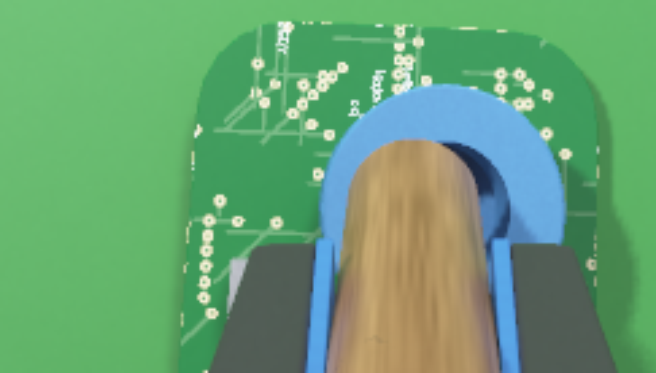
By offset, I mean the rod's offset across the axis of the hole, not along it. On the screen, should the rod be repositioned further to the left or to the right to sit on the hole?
It should be repositioned further to the right.
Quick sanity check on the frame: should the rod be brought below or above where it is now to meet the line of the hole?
Below
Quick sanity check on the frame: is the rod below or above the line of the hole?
Above
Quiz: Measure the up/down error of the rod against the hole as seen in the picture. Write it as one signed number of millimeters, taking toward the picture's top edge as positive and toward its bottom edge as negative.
+1 mm
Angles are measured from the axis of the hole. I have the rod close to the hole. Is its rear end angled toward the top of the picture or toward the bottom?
Bottom
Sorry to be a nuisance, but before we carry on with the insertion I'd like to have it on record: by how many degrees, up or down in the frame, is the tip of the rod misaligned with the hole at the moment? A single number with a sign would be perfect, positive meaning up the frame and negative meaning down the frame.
+18°
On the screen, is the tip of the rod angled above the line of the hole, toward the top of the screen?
Yes
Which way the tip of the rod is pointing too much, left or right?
It points too much to the right.
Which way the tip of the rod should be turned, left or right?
It should be turned to the left.
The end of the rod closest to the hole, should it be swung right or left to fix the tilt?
It should be swung left.
